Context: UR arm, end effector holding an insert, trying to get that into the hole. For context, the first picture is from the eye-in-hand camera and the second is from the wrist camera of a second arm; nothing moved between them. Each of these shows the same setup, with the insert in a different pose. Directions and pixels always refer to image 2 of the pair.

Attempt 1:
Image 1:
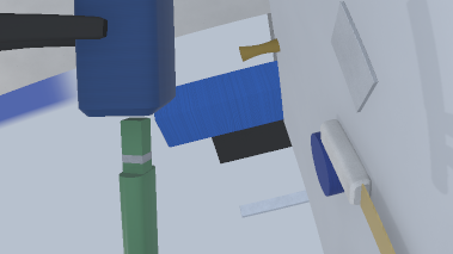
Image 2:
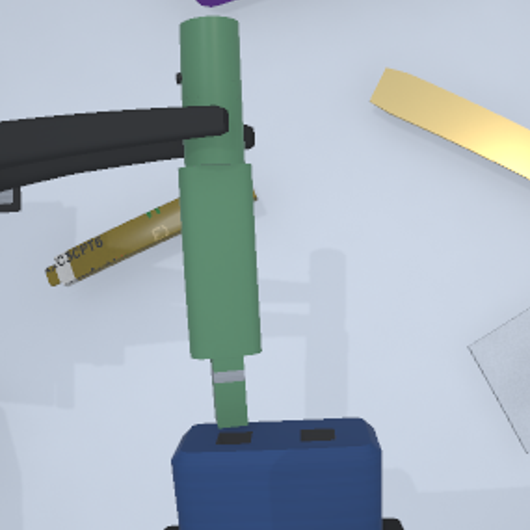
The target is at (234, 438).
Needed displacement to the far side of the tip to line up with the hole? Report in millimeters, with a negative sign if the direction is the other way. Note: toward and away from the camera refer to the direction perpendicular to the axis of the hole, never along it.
-4
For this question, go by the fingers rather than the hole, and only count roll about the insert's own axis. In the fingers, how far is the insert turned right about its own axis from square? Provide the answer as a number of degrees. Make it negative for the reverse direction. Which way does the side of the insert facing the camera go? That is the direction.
22
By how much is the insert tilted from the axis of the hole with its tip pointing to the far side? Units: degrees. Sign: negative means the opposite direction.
0

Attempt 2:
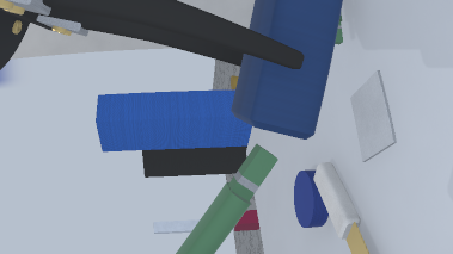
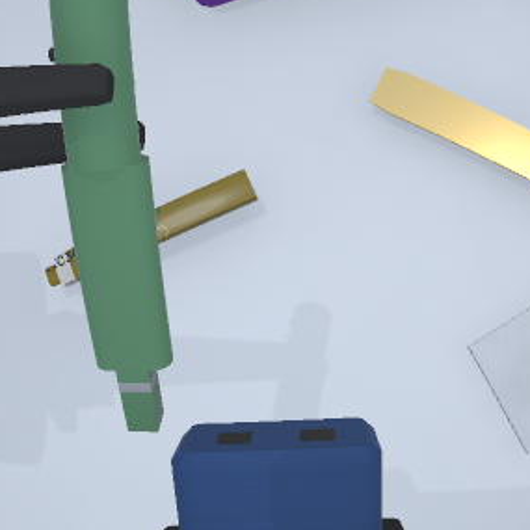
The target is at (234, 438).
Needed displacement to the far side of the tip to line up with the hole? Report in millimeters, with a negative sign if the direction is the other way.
1
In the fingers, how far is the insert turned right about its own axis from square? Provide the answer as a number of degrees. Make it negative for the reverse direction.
0
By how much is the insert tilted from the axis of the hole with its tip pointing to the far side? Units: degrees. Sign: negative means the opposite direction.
20
